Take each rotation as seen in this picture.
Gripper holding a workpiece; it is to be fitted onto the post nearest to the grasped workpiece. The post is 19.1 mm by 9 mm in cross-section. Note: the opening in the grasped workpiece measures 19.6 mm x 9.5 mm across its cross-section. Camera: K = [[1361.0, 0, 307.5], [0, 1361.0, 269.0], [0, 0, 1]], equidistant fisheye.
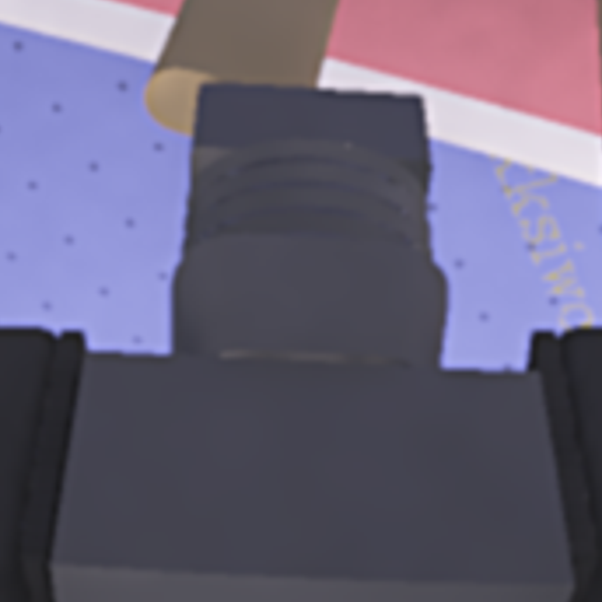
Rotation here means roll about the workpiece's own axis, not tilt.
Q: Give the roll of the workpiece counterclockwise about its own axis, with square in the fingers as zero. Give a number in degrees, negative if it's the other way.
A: -4
